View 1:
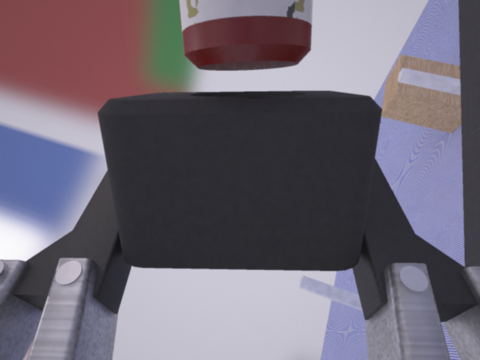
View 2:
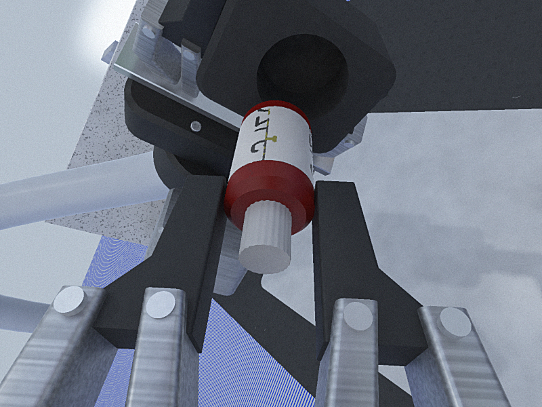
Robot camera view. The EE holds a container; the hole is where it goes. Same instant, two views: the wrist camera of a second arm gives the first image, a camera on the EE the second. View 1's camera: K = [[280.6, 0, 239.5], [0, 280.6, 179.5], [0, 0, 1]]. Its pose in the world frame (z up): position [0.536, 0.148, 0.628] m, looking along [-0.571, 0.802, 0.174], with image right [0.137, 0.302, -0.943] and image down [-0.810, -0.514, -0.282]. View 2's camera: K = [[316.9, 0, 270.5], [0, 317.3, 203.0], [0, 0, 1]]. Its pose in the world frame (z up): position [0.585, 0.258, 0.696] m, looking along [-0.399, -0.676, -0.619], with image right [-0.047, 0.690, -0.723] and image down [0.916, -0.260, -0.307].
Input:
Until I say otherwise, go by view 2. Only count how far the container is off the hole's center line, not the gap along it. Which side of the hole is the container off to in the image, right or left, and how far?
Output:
Left, 7.2 mm
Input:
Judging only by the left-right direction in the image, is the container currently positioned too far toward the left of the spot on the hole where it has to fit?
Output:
Yes
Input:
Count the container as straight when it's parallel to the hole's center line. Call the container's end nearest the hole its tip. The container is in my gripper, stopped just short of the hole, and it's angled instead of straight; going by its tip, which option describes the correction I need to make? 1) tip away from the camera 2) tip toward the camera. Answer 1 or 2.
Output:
2
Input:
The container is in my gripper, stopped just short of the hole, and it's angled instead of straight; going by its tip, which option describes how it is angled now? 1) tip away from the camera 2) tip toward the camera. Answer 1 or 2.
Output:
1
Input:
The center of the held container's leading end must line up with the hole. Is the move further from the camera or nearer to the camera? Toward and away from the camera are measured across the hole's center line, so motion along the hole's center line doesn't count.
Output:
nearer
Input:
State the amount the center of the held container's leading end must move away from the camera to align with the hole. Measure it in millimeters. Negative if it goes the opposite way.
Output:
-12.7
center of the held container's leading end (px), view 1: (247, 66)
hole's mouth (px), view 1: (247, 93)
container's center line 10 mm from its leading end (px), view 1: (245, 1)
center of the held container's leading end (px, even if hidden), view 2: (276, 129)
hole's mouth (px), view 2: (302, 82)
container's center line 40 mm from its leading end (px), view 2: (267, 229)
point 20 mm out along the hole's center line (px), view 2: (302, 122)
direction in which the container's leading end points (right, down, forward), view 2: [0.06, -0.72, 0.69]
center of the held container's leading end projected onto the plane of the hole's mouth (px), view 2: (276, 119)
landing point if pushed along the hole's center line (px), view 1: (247, 97)
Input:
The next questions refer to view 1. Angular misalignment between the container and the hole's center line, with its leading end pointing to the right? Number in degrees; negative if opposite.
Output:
+1
